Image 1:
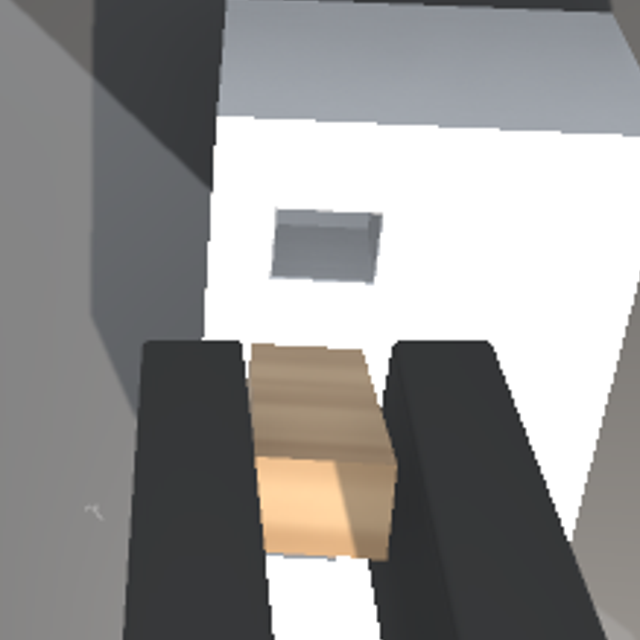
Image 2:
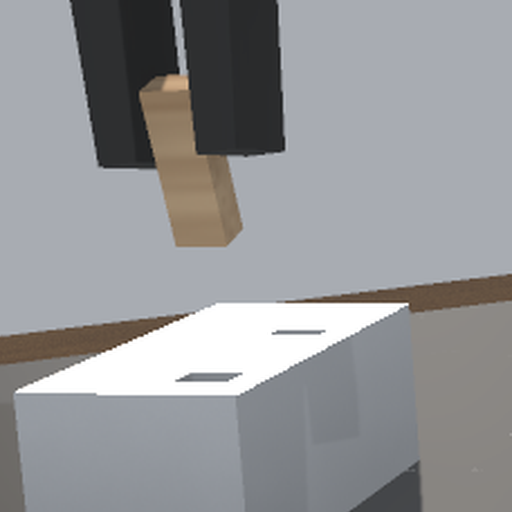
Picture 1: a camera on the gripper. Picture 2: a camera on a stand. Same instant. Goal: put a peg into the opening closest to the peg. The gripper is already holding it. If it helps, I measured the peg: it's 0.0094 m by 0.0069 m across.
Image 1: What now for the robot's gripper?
Tilt the peg's back end 2.4° left and 16.1° farther from the camera, pivoting on its leading end. Move the peg 2.5 mm right. Then guide it straight in.
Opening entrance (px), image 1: (325, 246)
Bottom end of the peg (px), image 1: (303, 384)
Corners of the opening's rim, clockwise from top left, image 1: (277, 209), (382, 214), (373, 283), (271, 277)
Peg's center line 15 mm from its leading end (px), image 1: (311, 444)
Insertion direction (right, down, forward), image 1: [0.10, -0.60, 0.80]
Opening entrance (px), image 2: (207, 377)
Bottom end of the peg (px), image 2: (209, 237)
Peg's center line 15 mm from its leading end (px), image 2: (190, 155)
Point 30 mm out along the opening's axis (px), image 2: (192, 202)
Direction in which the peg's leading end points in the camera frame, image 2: [0.15, 0.88, 0.44]
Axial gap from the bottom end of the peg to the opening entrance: 23.9 mm
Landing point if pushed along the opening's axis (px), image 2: (221, 377)
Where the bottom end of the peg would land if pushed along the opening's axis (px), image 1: (300, 248)
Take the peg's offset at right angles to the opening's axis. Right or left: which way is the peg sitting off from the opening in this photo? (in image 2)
right
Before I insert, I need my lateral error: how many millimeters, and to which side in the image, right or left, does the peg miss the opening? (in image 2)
2.4 mm, right
